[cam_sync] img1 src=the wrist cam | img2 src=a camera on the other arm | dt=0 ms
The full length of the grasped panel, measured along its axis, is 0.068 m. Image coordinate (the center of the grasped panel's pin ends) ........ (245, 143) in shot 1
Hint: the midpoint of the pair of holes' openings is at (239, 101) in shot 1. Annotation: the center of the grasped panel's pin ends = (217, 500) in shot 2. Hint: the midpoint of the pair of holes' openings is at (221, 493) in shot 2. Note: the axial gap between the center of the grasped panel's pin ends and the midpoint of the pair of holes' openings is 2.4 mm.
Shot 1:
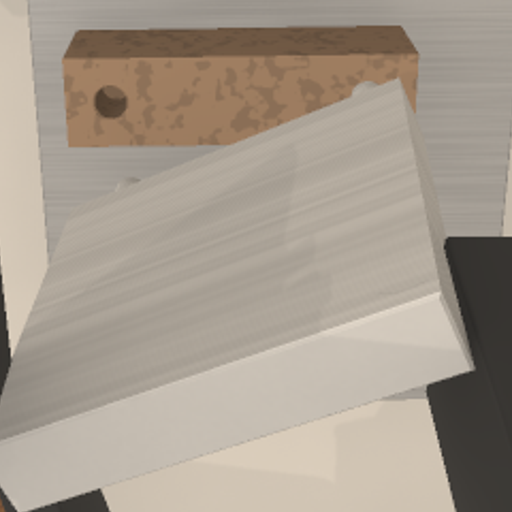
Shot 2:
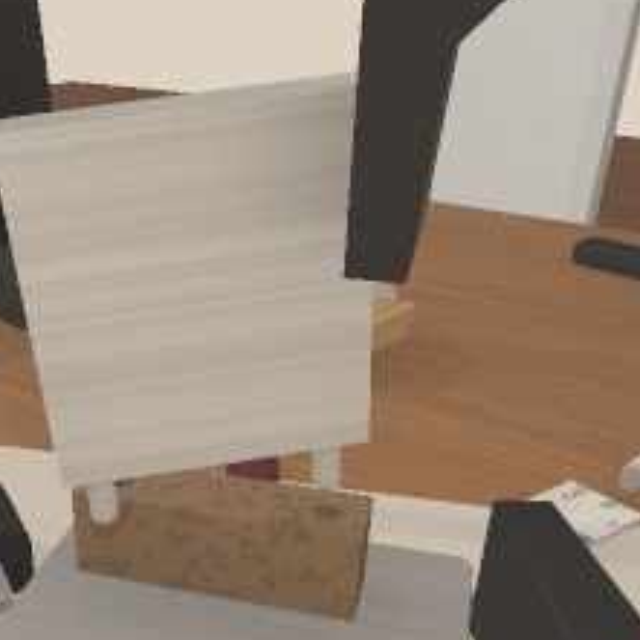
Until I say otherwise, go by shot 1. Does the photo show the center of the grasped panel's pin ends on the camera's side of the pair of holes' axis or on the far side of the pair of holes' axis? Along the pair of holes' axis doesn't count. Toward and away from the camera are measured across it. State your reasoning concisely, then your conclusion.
Shot 1: leading end at (245, 143), pair of holes at (239, 101)
Shot 2: leading end at (217, 500), pair of holes at (221, 493)
Let g be the gap along the axis, d the offset away from shot 1's camera, and s the offset to the right in shot 1
s ≈ 0.6 mm
In shot 1 it looks 6.6 mm out along the axis: 0.3 g + 0.96 d - 0.01 s = 6.6
In shot 2 it looks -1.2 mm out along the axis: 0.85 g - 0.51 d - 0.11 s = -1.2
Solving: g = 2.4 mm, d = 6.1 mm
=> Far side

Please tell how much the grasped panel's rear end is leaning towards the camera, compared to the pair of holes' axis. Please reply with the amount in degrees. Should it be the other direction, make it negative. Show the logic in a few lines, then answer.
Leading end at (245, 143)
50 mm back along its center line: (224, 317)
If it were straight, that would be at (254, 285)
The difference has a component of 31.2 px away from the camera
At about 7.59 px/mm, that's 31.2 / 7.59 = 4.1 mm
Its rear end leans asin(4.1 / 50) = 5° that way, so its leading end points towards the camera
=> -5

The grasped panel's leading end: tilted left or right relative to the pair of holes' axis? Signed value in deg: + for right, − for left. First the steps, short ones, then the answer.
Leading end at (245, 143)
50 mm back along its center line: (224, 317)
If it were straight, that would be at (254, 285)
The difference has a component of 31.4 px left
At about 8.54 px/mm, that's 31.4 / 8.54 = 3.7 mm
Its rear end leans asin(3.7 / 50) = 4° that way, so its leading end points right
=> 4

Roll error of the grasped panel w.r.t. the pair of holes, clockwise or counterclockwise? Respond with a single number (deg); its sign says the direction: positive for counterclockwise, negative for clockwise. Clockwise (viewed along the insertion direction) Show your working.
Across its leading end, its midline runs from (119, 194) to (382, 89)
Matched to the pair of holes, that would run from (103, 141) to (391, 145)
So it's rolled about 24° counterclockwise
=> 24

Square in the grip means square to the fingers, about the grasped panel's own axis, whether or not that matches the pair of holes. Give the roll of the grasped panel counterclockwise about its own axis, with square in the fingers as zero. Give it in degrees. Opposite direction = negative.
25

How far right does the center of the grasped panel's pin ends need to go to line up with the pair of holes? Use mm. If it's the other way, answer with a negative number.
-0.6

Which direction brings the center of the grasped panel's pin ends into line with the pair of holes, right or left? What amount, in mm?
Left, 0.6 mm
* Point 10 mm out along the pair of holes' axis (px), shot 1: (240, 121)
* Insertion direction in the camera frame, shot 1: [0.02, -0.40, 0.92]
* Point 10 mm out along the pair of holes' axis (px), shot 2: (222, 447)
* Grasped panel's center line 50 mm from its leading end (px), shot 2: (191, 230)
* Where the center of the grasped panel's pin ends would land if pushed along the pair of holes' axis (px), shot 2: (217, 511)
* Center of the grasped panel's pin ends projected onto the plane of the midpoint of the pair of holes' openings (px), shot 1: (245, 138)

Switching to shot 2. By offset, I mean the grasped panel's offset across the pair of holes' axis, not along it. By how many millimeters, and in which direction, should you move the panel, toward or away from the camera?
6.2 mm away from the camera

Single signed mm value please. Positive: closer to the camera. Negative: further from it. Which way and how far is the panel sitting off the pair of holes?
6.2
